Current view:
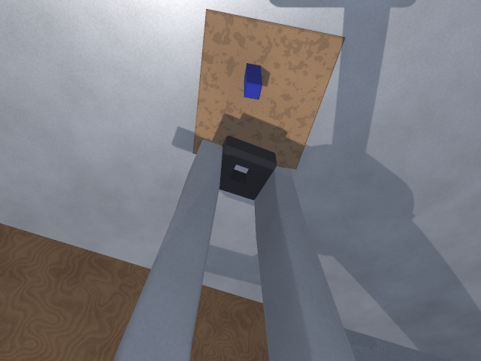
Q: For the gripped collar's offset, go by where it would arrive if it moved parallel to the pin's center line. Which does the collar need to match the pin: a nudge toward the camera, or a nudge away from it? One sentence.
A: It needs a nudge toward the camera.

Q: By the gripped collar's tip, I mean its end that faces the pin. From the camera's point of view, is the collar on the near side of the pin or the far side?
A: The far side.

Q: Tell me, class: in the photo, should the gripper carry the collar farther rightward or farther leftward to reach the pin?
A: It should carry it farther rightward.

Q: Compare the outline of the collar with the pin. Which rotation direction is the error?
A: Clockwise
